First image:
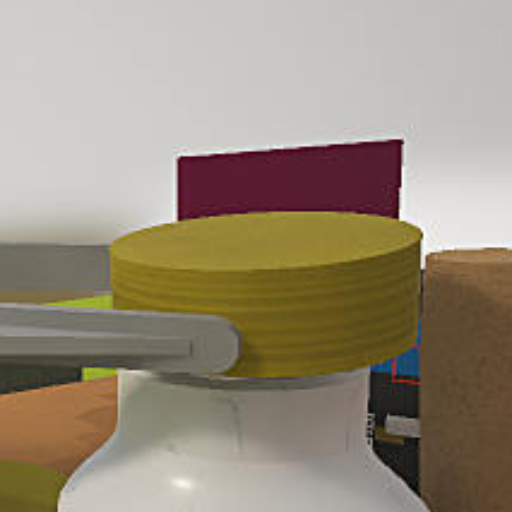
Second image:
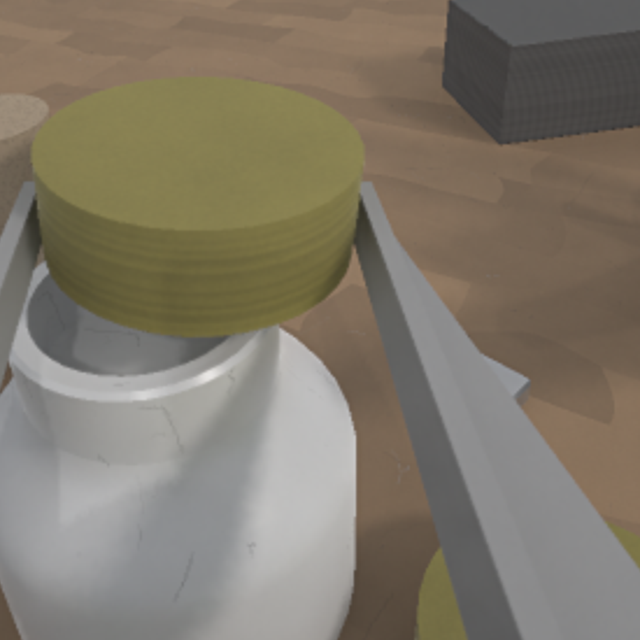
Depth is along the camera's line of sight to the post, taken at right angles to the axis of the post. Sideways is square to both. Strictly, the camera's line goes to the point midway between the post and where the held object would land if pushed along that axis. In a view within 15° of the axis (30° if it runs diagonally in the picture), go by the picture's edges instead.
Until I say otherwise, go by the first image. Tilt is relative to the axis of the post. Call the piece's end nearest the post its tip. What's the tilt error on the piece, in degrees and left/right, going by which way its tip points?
2° right
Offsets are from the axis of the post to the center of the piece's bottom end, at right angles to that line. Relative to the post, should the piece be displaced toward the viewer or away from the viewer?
Away from the viewer
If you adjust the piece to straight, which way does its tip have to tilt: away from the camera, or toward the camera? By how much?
Toward the camera, 5 degrees
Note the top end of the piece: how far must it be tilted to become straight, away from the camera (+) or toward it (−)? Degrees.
5°
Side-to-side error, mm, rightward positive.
3.6 mm
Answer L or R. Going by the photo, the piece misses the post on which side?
R
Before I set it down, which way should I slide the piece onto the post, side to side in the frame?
Left
